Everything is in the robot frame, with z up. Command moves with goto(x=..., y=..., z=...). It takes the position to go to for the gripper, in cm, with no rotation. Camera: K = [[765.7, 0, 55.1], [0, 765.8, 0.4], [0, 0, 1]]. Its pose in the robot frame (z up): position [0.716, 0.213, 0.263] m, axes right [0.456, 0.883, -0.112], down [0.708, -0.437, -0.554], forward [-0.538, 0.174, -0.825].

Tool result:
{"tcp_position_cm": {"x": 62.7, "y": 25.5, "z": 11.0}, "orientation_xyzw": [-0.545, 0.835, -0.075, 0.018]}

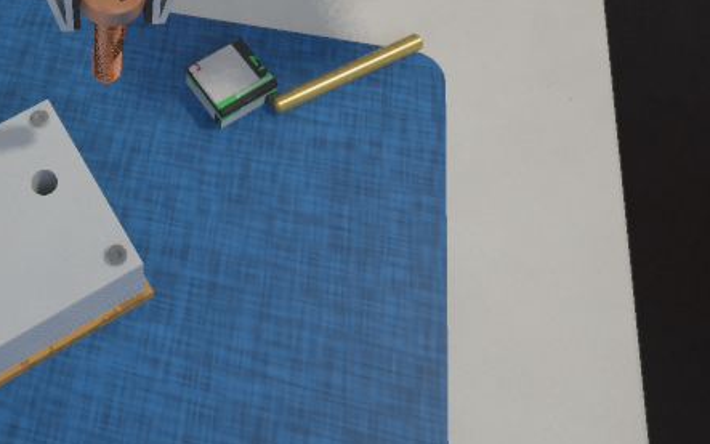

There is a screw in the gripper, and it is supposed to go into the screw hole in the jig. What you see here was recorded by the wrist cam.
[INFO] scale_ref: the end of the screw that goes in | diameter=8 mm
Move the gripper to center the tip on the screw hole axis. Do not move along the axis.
goto(x=63.1, y=22.8, z=11.0)
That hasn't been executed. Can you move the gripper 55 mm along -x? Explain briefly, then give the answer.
Now at {"x": 62.7, "y": 25.5, "z": 11.0}
Move by {"x": -5.5, "y": 0.0, "z": 0.0}
x: 62.7 - 5.5 = 57.2
y: 25.5 + 0.0 = 25.5
z: 11.0 + 0.0 = 11.0
Final answer: goto(x=57.2, y=25.5, z=11.0)
